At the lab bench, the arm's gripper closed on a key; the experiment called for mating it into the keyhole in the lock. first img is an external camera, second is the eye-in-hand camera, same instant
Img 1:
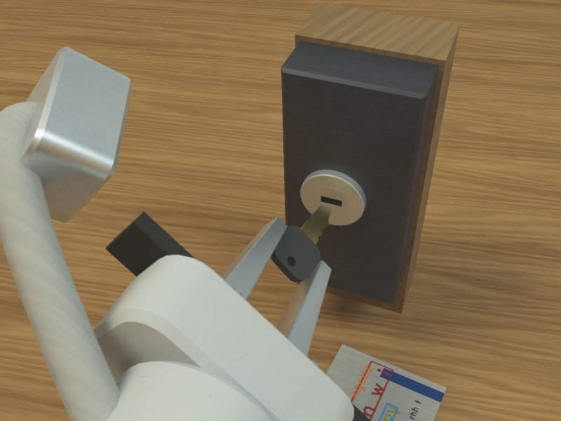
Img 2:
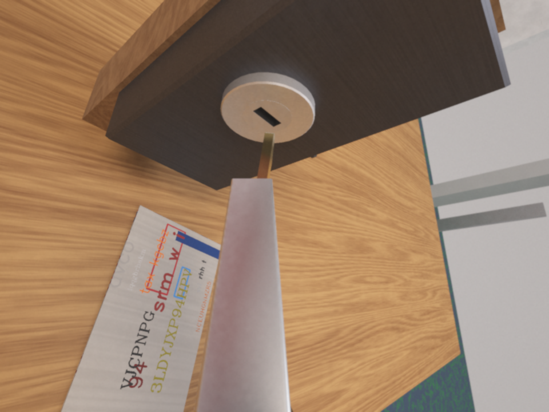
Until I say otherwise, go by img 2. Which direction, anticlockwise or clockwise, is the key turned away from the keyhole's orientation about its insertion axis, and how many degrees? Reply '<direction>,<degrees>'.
clockwise,41
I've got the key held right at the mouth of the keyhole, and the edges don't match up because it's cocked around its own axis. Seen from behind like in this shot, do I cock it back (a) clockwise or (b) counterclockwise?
b
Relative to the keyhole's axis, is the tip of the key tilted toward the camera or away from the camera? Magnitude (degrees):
7° away
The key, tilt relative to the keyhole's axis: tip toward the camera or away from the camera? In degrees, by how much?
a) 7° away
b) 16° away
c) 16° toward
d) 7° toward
a
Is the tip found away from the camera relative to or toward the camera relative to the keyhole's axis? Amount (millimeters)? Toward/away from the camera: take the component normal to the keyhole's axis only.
0.3 mm toward
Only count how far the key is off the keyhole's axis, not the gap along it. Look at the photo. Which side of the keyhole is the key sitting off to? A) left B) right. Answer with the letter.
B
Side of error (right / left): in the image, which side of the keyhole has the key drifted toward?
Right
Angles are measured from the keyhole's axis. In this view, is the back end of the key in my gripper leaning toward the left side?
Yes
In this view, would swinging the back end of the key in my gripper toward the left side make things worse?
Yes
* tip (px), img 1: [328, 210]
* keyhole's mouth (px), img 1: [331, 201]
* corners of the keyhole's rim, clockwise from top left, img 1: [320, 195], [342, 201], [341, 206], [320, 201]
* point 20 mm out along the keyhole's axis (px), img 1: [315, 234]
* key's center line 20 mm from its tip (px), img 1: [305, 240]
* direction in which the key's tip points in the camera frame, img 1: [0.48, -0.58, 0.66]
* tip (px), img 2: [270, 135]
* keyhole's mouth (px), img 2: [267, 117]
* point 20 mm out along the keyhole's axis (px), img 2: [261, 177]
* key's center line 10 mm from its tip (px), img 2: [266, 163]
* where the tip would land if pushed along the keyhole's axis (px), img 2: [272, 117]
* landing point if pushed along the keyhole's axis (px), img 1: [333, 199]
